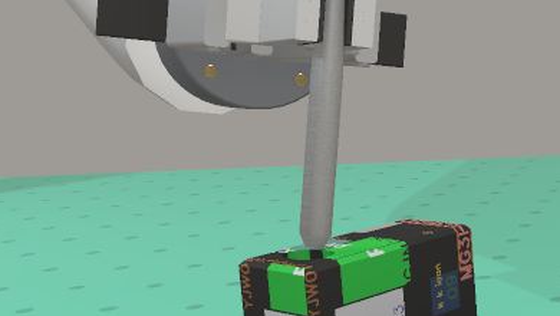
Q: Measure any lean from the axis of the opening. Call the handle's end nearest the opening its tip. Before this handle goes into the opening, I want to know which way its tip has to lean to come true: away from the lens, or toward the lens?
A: Away from the lens
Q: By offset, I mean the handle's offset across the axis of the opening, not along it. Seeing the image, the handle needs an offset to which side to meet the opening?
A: The left
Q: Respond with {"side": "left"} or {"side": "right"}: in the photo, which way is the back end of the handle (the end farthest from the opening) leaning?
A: {"side": "right"}
